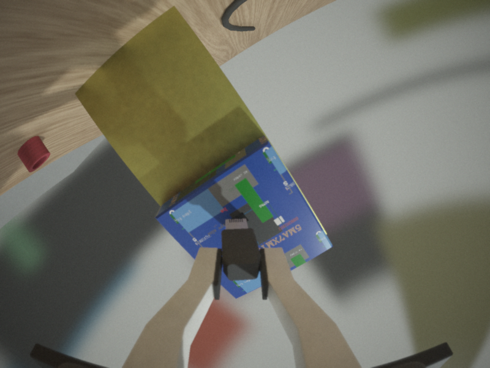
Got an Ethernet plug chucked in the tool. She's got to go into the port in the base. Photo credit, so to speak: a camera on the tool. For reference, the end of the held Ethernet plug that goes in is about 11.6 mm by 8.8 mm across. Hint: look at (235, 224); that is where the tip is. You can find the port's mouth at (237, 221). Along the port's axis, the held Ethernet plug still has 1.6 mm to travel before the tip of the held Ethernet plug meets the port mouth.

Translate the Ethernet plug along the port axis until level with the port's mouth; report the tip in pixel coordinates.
(235, 222)
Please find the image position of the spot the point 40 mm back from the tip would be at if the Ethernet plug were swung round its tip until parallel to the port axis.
(238, 271)
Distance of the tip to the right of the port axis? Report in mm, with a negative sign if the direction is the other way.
-0.8
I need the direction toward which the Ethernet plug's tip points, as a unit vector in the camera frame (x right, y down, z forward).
[-0.12, -0.35, 0.93]
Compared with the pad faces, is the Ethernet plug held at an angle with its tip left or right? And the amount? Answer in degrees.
left, 5°
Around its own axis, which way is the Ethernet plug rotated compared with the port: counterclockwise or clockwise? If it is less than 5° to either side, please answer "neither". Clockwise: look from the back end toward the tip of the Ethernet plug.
clockwise
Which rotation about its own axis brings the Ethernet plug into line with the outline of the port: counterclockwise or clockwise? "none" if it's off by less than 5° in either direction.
counterclockwise
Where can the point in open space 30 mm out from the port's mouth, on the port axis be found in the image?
(239, 253)
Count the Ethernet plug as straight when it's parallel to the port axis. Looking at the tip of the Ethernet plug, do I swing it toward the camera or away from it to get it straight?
Toward
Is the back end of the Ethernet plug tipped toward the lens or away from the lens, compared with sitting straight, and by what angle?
Toward the lens, 2°
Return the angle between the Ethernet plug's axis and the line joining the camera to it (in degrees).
29°
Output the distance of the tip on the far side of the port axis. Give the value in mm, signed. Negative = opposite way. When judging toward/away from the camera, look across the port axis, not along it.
0.7
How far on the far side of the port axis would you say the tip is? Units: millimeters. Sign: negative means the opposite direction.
0.7
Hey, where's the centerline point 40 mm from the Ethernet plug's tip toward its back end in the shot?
(242, 269)
